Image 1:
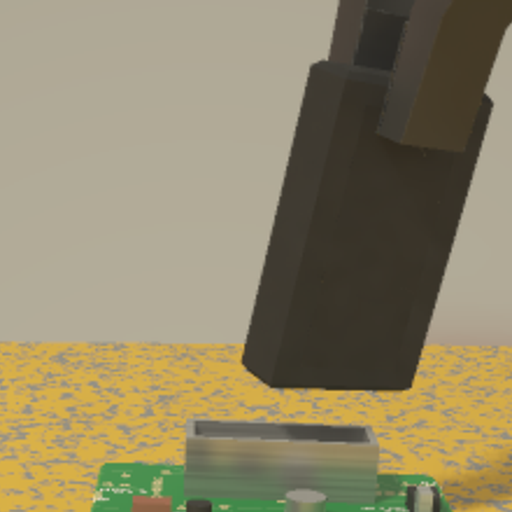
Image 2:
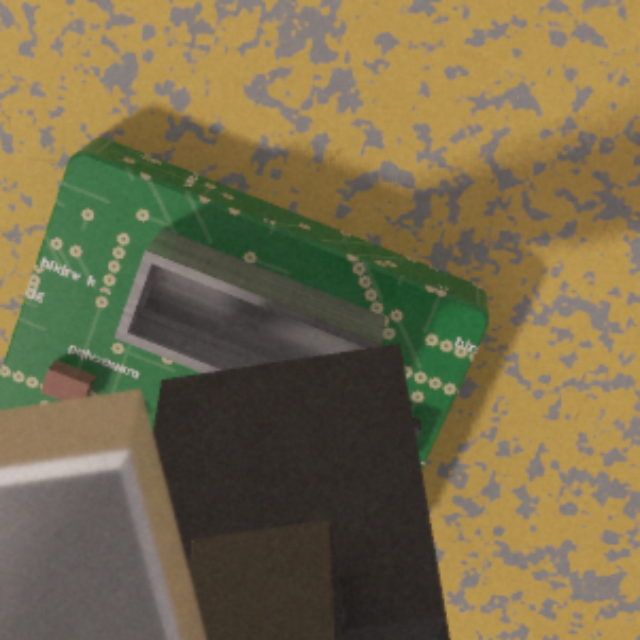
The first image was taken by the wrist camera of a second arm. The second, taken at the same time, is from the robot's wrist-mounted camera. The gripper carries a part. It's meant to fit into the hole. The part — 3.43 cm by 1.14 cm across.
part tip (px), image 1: (325, 381)
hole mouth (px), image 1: (280, 431)
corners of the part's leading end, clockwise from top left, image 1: (248, 371), (376, 375), (400, 391), (271, 388)
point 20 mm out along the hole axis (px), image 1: (287, 332)
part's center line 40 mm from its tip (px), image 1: (378, 180)
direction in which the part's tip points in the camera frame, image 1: [-0.21, 0.88, 0.43]
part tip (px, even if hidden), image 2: (286, 390)
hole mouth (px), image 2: (246, 340)
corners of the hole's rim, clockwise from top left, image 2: (151, 263), (367, 349), (338, 416), (126, 332)
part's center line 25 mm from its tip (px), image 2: (287, 493)
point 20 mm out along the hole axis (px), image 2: (223, 393)
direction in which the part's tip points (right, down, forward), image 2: [0.00, -0.43, 0.90]
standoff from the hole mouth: 10.6 mm
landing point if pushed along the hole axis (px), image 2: (295, 362)
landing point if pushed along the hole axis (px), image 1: (321, 433)
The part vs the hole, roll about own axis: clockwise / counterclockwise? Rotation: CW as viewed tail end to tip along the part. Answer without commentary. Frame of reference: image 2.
counterclockwise
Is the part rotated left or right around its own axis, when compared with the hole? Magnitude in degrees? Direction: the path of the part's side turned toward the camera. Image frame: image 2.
left, 30 degrees
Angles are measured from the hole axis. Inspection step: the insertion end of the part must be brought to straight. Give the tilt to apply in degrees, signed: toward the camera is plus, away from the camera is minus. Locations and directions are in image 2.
-5°
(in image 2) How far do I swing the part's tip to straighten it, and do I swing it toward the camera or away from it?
5°, away from the camera
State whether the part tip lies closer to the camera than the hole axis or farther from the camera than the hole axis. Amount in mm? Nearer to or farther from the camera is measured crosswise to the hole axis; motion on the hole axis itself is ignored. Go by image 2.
farther, 0.5 mm
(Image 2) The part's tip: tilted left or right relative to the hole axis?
left
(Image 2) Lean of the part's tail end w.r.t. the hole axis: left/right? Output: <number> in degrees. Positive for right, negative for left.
10
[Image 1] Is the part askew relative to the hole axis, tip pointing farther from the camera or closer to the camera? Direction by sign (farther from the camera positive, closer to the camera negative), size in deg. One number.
4
